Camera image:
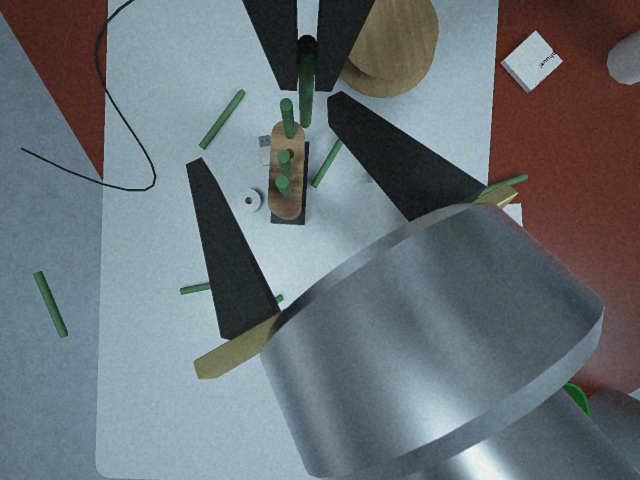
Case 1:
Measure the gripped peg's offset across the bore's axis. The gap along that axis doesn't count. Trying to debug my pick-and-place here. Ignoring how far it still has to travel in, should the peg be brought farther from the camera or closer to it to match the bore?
Closer
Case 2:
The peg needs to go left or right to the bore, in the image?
Left
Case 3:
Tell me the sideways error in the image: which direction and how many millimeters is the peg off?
Right, 13.0 mm
